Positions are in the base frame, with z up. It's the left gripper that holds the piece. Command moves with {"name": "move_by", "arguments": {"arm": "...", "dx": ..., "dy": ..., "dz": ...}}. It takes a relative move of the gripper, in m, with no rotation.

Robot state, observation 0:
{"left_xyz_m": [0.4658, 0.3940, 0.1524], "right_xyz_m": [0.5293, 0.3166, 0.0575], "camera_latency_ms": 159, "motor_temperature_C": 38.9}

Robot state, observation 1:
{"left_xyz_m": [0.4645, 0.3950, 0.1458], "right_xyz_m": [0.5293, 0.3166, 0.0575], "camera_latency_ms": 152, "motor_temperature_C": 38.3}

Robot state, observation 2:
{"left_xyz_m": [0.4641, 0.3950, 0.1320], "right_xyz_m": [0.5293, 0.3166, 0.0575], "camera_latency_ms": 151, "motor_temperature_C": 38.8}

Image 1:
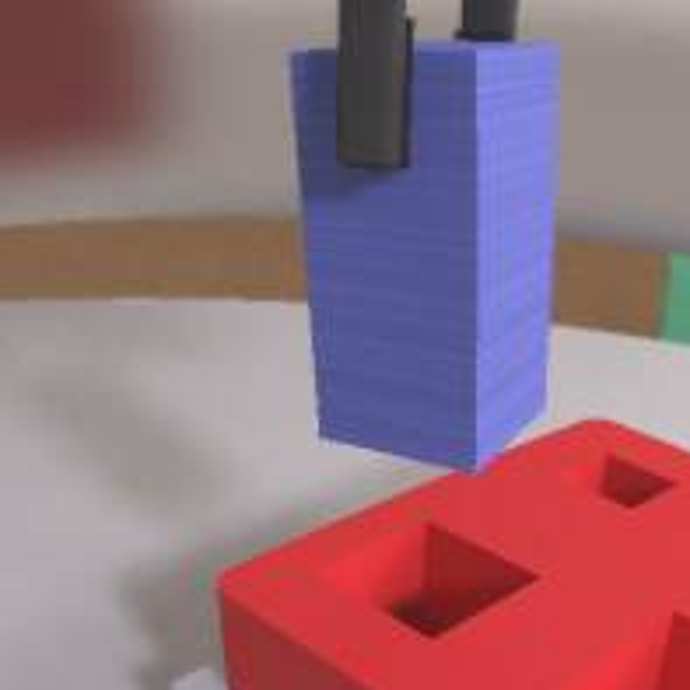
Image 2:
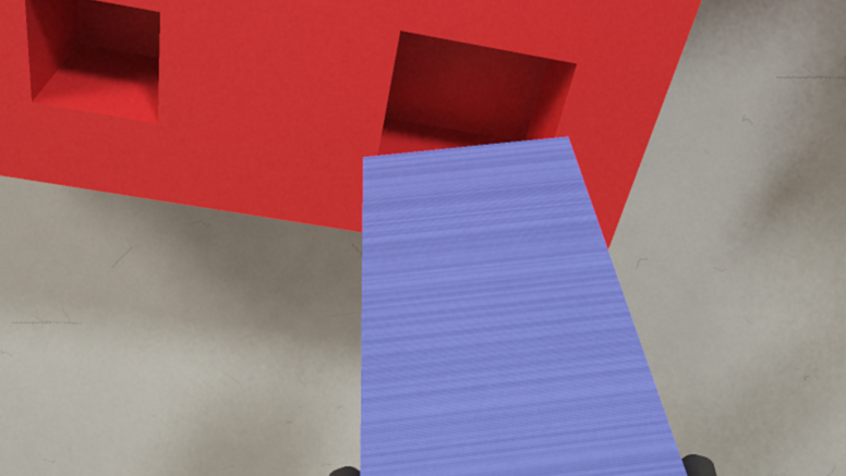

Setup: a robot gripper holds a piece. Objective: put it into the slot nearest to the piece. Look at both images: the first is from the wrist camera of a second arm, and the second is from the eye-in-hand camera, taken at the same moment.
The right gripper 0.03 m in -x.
{"name": "move_by", "arguments": {"arm": "right", "dx": -0.0300, "dy": 0.0000, "dz": 0.0000}}
